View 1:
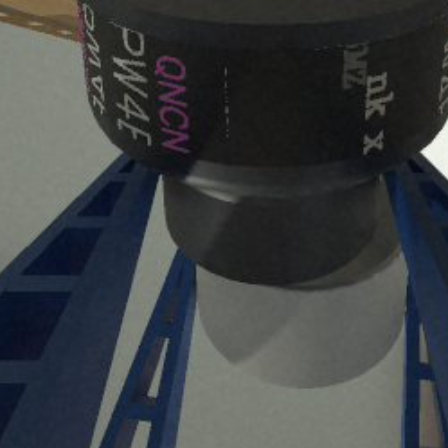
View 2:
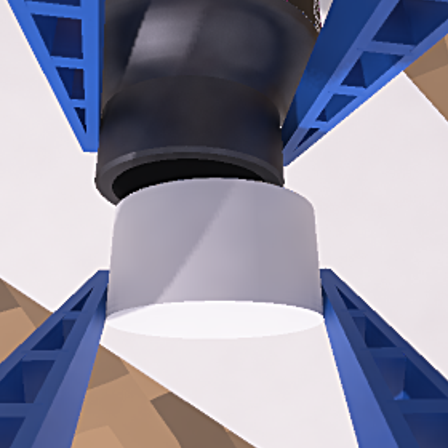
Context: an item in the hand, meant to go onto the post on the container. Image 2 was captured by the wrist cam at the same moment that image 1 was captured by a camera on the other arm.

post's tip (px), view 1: [271, 204]
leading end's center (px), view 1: [302, 203]
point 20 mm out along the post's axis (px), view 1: [271, 274]
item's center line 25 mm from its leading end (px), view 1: [300, 286]
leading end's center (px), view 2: [214, 216]
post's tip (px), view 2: [190, 191]
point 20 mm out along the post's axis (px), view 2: [188, 271]
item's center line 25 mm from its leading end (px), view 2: [214, 317]
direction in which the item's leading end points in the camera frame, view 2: [-0.01, -0.88, 0.47]
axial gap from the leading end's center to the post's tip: 4.3 mm
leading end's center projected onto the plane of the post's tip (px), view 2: [214, 200]
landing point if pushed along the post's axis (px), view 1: [302, 188]

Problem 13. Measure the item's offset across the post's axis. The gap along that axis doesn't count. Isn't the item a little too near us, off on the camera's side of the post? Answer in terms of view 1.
No

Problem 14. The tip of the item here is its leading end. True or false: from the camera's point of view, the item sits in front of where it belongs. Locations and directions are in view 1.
False

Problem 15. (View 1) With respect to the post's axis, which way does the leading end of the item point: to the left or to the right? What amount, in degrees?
0°

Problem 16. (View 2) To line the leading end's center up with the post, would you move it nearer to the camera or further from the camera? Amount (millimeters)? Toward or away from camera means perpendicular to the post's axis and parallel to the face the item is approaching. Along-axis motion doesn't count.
nearer, 6.4 mm

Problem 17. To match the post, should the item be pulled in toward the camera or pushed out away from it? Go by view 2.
Pulled in
